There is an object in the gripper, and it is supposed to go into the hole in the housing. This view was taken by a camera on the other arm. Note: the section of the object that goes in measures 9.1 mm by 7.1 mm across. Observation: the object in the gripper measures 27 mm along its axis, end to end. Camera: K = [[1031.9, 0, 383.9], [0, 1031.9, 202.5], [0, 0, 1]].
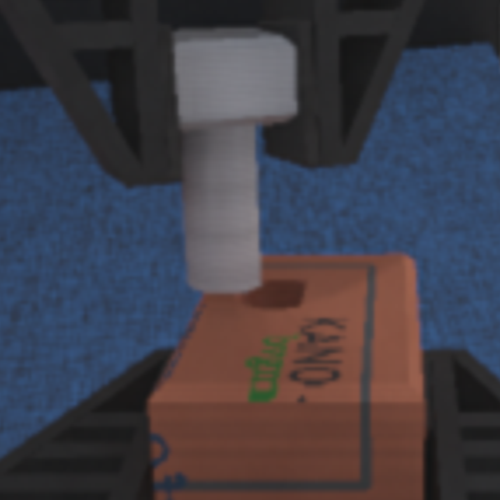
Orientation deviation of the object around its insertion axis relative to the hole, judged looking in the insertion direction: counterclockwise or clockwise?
counterclockwise
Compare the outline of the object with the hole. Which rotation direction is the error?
Counterclockwise
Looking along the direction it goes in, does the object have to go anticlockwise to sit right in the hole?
No
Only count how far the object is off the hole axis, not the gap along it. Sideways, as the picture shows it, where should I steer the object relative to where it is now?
Further right
